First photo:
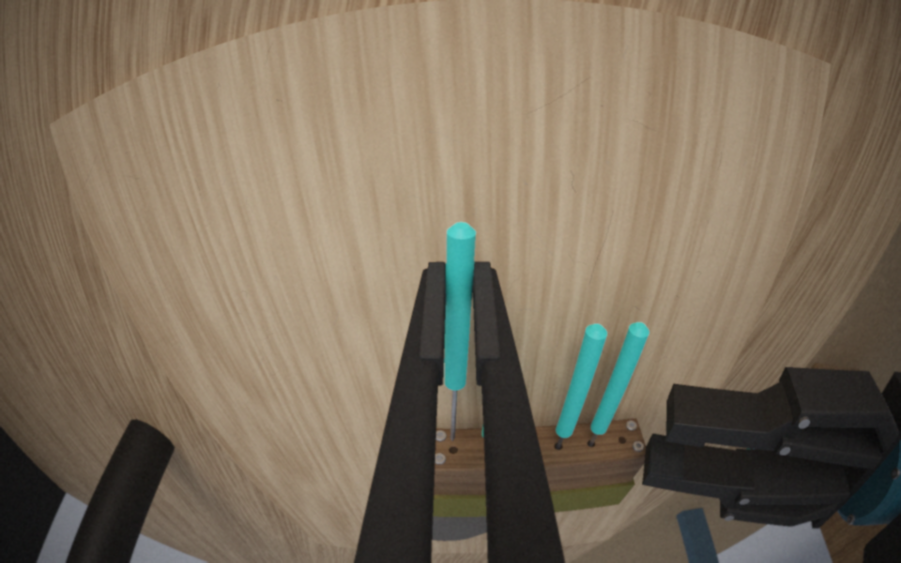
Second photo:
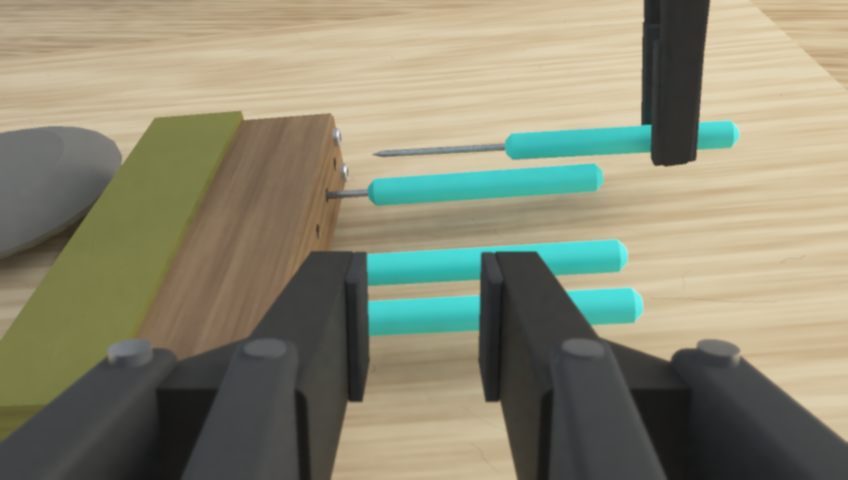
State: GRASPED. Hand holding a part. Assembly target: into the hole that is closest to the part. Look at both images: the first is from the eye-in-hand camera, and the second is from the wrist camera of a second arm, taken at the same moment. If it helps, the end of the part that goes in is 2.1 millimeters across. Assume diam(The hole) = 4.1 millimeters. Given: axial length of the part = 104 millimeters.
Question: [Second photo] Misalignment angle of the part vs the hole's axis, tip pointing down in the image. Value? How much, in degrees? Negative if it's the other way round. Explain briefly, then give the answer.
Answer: Tip at [371, 154]
50 mm back along its center line: [541, 144]
If it were straight, that would be at [540, 142]
The difference has a component of 2.9 px down in the image
At about 3.47 px/mm, that's 2.9 / 3.47 = 0.8 mm
Its tail end leans asin(0.8 / 50) = 1° that way, so its tip points up in the image
=> -1
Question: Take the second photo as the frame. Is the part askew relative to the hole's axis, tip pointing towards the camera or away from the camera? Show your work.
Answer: If it were straight, the part would be seen about 81° from end-on
It's seen about 79° from end-on
Its tail end leans 81 - 79 = 2° towards the camera, so its tip points away from the camera
=> Away
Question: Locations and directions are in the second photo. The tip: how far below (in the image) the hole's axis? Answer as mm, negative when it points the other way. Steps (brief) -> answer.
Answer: Tip at [371, 154], hole at [335, 163]
Gap along the axis ≈ 11.6 mm
Pushed straight in, it lands at [333, 157]
Its miss has a component of 6.6 px up in the image
Scale that way ≈ 3.35 px/mm
Offset = 6.6 / 3.35 = 2.0 mm
=> -2.0
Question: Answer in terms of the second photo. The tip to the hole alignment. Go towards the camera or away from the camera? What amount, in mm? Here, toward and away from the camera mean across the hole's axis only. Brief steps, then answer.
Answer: The second photo: tip at [371, 154], hole at [335, 163]
The first photo: tip at [452, 441], hole at [453, 449]
Let g be the gap along the axis, d the offset away from the second photo's camera, and s the offset downward in the second photo
s ≈ -2.0 mm
In the second photo it looks 11.1 mm out along the axis: 0.98 g + 0.21 d = 11.1
In the first photo it looks -0.2 mm across the axis (right is positive): -0.84 d + 0.55 s = -0.2
Solving: g = 11.6 mm, d = -1.1 mm
=> Away, 1.1 mm
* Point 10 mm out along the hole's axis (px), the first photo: [452, 438]
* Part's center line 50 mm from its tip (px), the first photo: [455, 366]
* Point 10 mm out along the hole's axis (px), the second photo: [367, 161]
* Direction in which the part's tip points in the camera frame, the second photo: [-0.99, 0.04, 0.12]
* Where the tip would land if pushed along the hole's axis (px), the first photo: [452, 453]
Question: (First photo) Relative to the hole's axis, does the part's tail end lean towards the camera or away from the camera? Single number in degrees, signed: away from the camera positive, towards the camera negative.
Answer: 0
